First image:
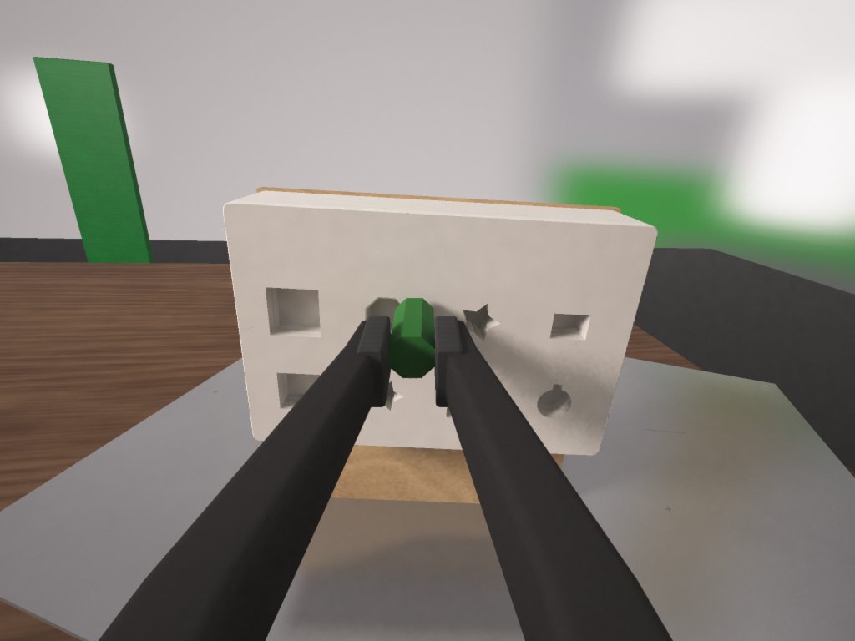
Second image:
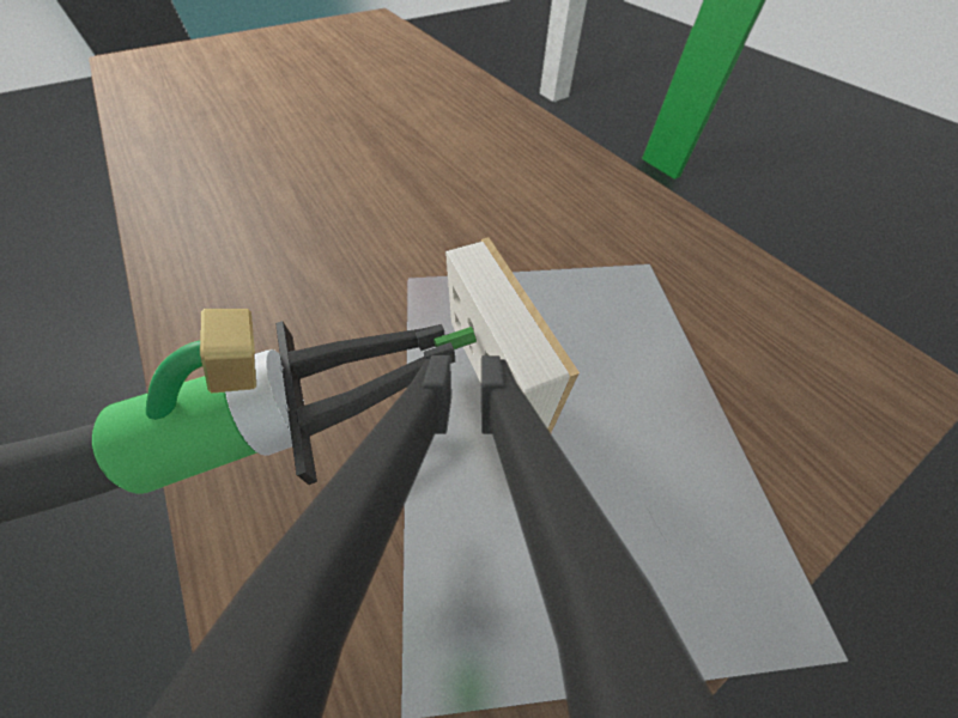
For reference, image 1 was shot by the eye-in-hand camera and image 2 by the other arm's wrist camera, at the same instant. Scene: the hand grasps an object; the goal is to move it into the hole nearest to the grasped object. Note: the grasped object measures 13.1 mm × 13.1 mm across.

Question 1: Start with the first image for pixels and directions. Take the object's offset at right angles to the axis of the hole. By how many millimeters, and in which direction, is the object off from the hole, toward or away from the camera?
3 mm toward the camera
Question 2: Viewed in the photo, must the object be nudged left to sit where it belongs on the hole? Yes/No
Yes
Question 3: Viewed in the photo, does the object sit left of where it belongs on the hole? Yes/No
No
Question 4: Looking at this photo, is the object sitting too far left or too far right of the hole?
It's sitting too far right.
